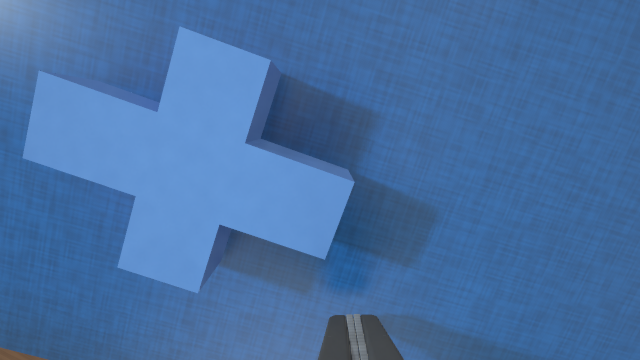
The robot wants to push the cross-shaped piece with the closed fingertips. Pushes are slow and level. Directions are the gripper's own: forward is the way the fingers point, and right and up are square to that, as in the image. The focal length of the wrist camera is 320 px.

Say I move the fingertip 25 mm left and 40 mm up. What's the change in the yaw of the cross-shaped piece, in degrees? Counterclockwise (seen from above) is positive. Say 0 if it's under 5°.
11

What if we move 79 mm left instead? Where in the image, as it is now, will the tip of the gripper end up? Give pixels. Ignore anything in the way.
[133, 323]
